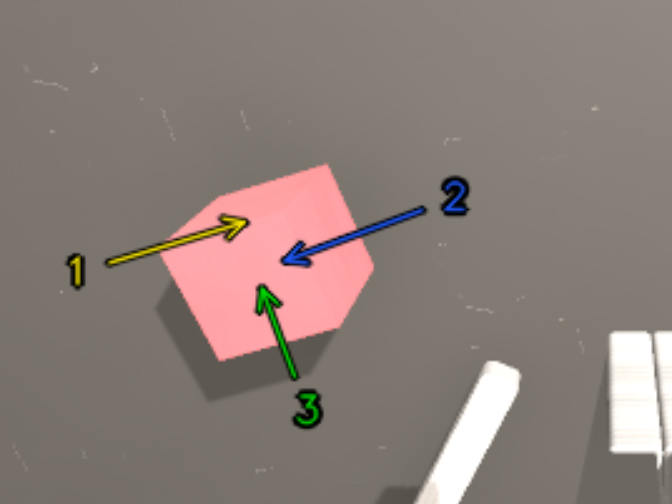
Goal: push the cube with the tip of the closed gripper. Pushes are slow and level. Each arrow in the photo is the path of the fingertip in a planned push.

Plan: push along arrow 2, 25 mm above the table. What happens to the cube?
It slides along with almost no turn.
